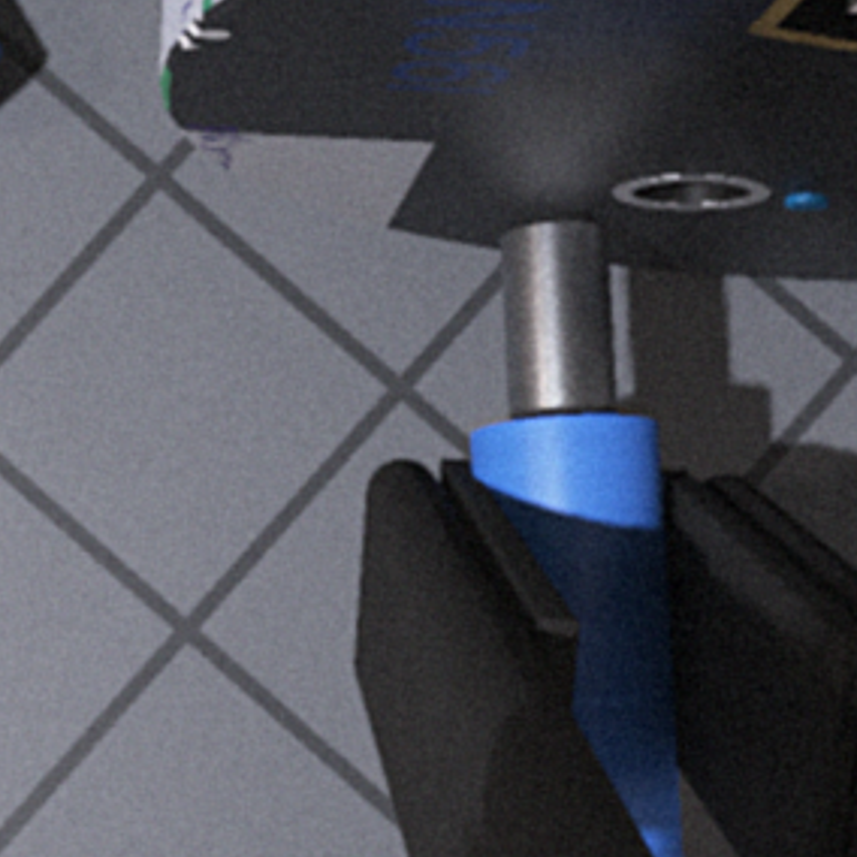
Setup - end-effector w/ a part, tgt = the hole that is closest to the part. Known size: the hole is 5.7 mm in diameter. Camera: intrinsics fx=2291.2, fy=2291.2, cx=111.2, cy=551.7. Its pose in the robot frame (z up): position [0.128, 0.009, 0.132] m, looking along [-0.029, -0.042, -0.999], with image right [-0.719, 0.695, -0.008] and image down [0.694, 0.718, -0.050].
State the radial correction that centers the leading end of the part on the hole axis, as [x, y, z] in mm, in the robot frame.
[-3.8, 4.1, 6.4]
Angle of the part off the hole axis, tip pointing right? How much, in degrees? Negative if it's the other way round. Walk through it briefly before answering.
Tip at [553, 219]
20 mm back along its center line: [573, 605]
If it were straight, that would be at [537, 605]
The difference has a component of 35.7 px right
At about 19.95 px/mm, that's 35.7 / 19.95 = 1.8 mm
Its back end leans asin(1.8 / 20) = 5° that way, so its tip points left
Answer: -5
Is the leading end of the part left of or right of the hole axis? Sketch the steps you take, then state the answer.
Tip at [553, 219], hole at [691, 192]
Gap along the axis ≈ 0.3 mm
Pushed straight in, it lands at [553, 213]
Its miss has a component of 136.9 px left
Scale that way ≈ 20.36 px/mm
Offset = 136.9 / 20.36 = 6.7 mm
Answer: left
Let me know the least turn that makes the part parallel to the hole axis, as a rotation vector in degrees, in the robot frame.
[-2, 2, -5]
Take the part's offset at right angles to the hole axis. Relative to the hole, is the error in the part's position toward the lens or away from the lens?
Away from the lens
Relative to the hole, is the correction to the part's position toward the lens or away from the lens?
Toward the lens
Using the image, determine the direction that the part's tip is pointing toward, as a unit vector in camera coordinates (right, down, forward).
[-0.03, -0.99, 0.10]
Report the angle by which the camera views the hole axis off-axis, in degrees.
78
